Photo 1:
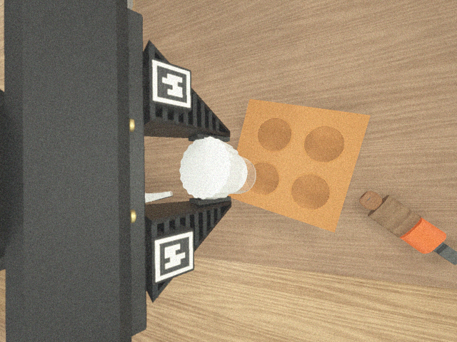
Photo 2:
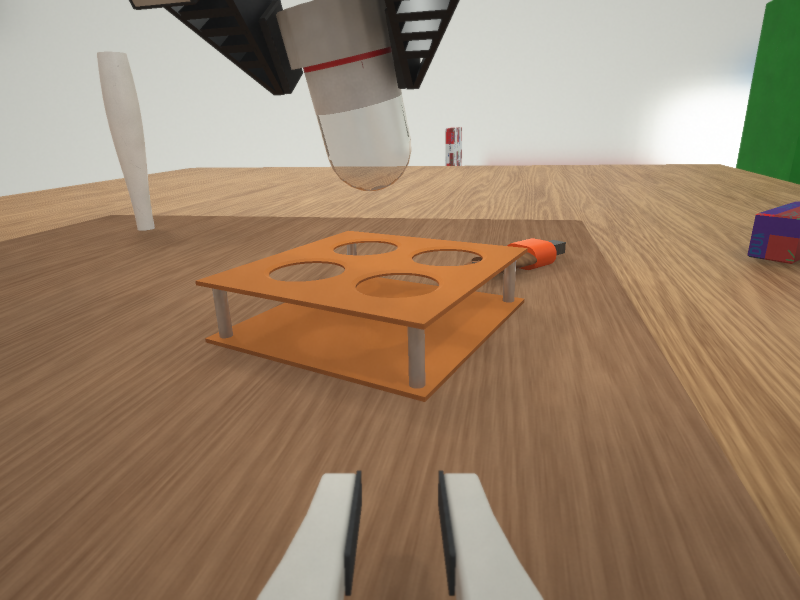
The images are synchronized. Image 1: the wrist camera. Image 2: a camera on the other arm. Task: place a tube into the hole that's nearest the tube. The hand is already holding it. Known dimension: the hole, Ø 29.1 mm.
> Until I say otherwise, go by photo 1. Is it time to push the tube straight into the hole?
No. Swing the tube's rear end 10° right and 8° toward the bottom of the picture, pivoting on its tip. Move the tube 0.0075 m right and 0.0029 m toward the bottom of the picture. Then guide it straight in.
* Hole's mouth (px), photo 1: (262, 178)
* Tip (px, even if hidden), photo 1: (245, 176)
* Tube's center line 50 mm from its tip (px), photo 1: (205, 167)
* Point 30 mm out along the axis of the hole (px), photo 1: (256, 180)
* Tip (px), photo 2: (378, 188)
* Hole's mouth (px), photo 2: (397, 282)
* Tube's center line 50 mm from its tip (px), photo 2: (336, 8)
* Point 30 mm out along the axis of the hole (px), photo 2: (394, 195)
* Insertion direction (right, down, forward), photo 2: [0.03, 0.94, 0.33]
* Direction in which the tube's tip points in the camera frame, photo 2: [0.21, 0.87, 0.45]
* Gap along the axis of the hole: 0.0332 m
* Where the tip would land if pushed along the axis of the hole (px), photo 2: (382, 288)
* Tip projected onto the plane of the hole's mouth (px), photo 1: (253, 175)
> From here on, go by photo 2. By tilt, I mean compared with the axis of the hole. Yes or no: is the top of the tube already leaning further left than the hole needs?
yes
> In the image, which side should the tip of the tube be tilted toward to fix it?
Left
